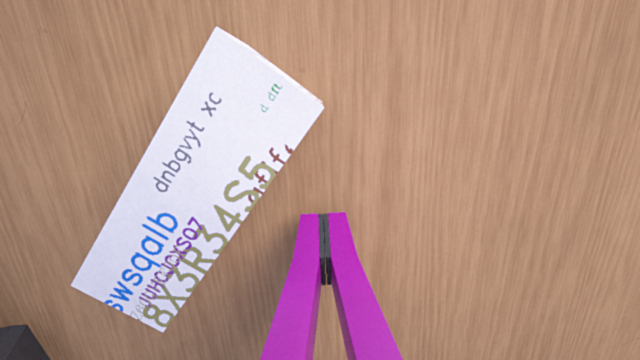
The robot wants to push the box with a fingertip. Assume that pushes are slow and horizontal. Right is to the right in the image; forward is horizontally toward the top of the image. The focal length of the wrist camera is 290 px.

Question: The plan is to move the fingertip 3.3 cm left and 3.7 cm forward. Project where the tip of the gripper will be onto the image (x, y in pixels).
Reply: [229, 134]

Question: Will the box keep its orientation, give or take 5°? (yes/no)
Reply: no
